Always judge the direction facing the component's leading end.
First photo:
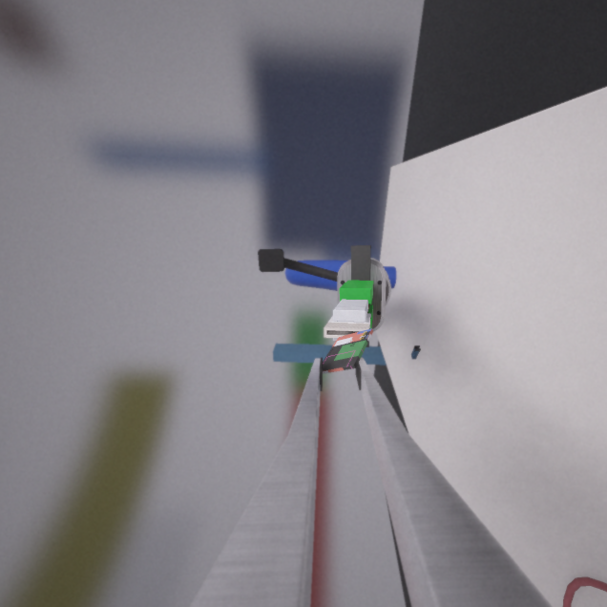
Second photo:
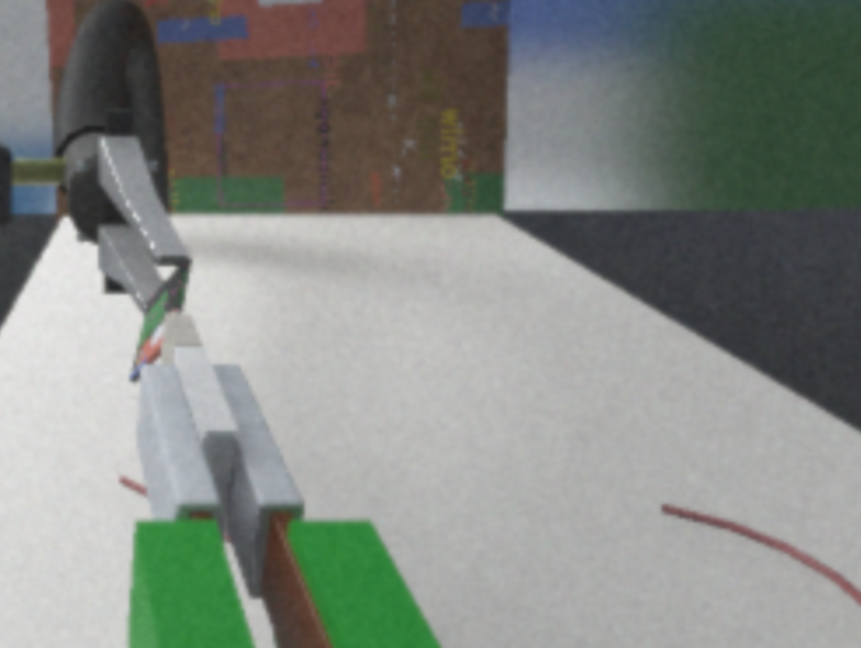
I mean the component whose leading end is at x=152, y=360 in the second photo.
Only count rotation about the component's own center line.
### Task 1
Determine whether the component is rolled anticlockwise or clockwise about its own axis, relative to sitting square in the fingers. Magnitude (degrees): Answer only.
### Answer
31.3° clockwise
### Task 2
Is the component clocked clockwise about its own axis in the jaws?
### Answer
yes
